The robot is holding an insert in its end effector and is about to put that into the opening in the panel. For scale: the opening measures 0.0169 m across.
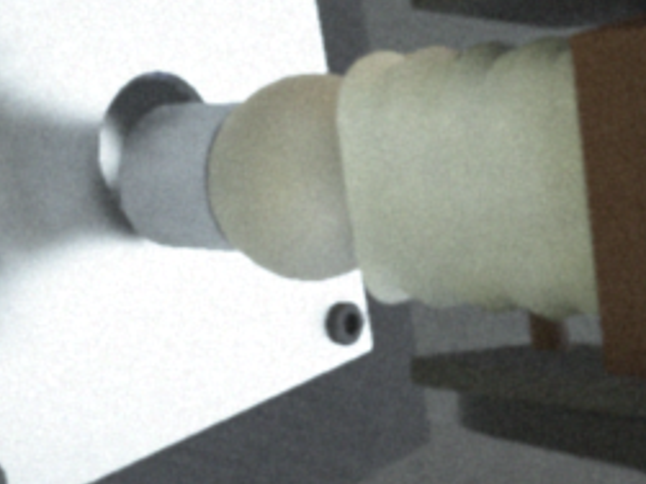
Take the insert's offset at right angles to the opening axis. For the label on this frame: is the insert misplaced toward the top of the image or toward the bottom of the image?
Bottom
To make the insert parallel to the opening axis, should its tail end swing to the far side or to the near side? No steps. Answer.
near side
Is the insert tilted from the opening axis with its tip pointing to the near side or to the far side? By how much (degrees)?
near side, 2 degrees
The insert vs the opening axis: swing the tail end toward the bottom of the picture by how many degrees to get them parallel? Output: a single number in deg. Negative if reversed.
-1
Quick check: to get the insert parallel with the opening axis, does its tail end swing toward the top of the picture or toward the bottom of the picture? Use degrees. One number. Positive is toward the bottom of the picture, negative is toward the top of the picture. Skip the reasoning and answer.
-1
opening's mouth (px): (161, 149)
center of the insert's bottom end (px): (169, 176)
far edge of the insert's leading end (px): (218, 174)
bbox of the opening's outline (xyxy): [104, 76, 214, 220]
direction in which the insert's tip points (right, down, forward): [-0.60, -0.02, 0.80]
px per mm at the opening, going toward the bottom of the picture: 8.6
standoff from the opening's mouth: 1.7 mm
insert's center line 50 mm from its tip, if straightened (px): (574, 165)
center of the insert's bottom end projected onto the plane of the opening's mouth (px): (160, 177)
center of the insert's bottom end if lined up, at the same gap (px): (170, 148)
